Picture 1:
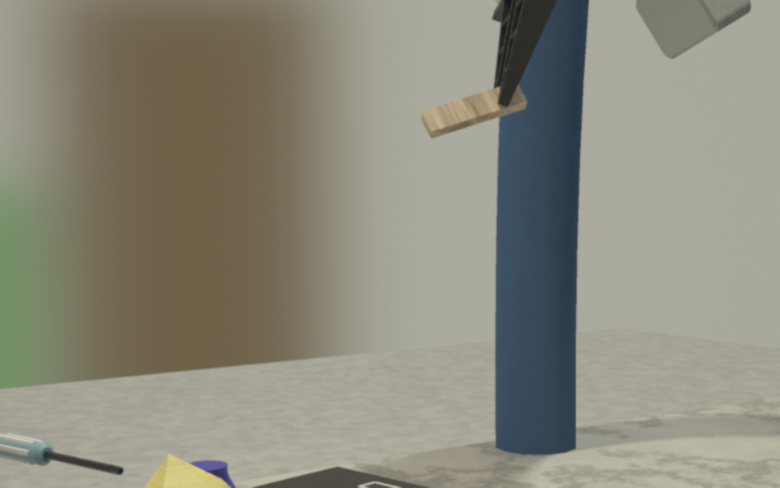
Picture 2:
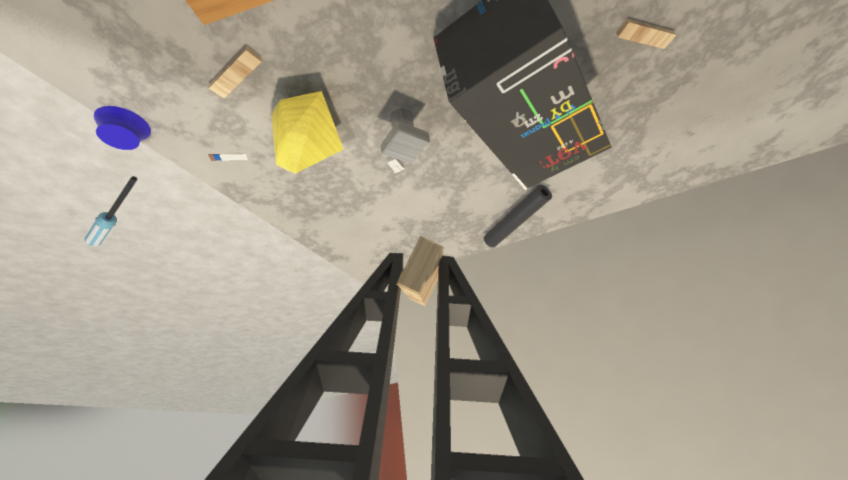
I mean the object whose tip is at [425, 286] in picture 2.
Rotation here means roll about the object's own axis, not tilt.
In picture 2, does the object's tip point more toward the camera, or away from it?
Away
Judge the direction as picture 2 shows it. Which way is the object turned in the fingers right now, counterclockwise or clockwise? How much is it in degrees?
22 degrees clockwise
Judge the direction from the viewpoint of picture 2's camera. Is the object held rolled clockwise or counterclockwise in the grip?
Clockwise
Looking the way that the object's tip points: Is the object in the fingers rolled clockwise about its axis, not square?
Yes
